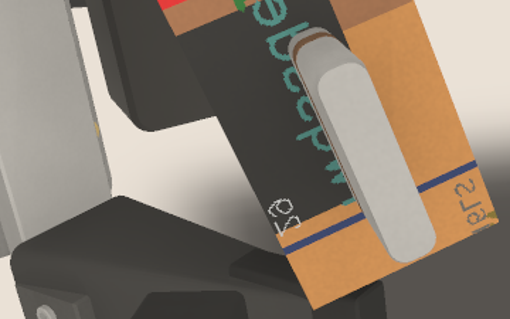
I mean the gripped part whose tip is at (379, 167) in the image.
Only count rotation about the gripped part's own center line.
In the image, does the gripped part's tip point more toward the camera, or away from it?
toward
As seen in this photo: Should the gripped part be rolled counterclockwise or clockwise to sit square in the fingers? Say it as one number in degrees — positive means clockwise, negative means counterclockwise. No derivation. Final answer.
16
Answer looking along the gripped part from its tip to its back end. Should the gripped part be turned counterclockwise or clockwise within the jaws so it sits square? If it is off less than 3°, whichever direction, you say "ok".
clockwise
